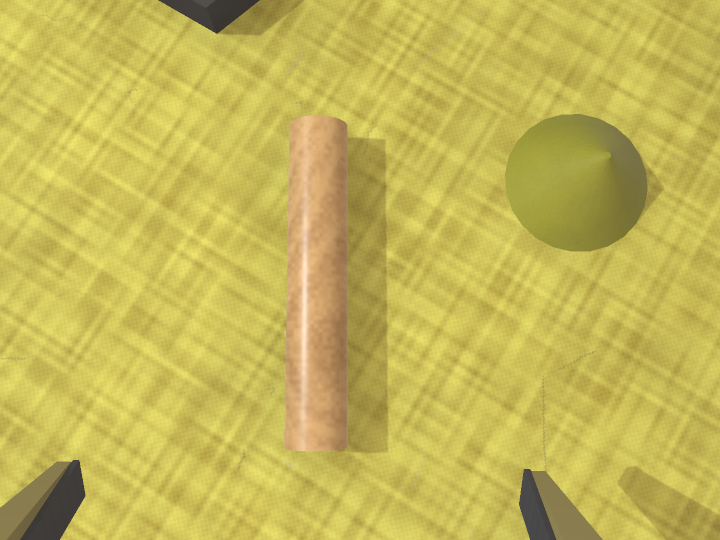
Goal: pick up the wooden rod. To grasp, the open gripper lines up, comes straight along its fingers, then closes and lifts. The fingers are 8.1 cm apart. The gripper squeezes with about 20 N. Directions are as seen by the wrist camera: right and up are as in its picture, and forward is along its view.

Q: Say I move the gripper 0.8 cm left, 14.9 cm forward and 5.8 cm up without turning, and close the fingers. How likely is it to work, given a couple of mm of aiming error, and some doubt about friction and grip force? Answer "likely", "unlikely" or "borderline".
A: unlikely

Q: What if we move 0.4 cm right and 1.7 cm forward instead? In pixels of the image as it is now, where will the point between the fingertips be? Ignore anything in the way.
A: [330, 455]

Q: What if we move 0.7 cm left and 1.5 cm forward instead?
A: [273, 457]

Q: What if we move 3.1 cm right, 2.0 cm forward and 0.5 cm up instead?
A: [454, 428]
